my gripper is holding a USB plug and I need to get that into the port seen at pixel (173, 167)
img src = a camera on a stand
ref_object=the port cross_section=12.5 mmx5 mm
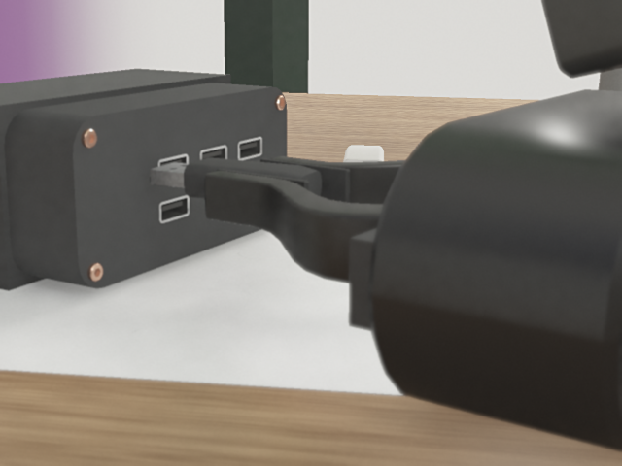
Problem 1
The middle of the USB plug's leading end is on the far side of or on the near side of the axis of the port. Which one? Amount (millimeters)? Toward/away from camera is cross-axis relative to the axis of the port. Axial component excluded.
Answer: 8.6 mm to the near side
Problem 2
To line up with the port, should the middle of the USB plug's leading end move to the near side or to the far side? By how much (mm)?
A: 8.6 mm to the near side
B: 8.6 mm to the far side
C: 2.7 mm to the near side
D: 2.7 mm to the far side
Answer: B
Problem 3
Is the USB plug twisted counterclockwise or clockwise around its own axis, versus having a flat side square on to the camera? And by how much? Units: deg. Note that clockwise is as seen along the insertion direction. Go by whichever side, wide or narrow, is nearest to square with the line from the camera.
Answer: 13° counterclockwise
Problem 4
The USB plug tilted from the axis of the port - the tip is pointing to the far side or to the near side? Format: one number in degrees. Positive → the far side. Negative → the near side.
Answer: -4
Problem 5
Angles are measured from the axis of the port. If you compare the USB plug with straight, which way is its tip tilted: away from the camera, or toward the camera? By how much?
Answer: Toward the camera, 4 degrees
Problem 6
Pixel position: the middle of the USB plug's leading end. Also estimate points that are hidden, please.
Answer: [162, 173]
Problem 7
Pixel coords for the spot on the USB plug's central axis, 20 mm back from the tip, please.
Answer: [223, 179]
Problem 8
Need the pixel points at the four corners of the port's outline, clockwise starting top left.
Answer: [159, 162], [186, 156], [186, 172], [160, 179]
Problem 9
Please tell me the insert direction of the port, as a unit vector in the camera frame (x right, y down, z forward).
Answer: [-0.86, -0.13, 0.49]
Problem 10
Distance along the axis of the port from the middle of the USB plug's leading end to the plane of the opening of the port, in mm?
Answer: 2.9 mm
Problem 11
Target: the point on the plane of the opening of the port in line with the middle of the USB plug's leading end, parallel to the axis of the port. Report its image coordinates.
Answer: [153, 172]
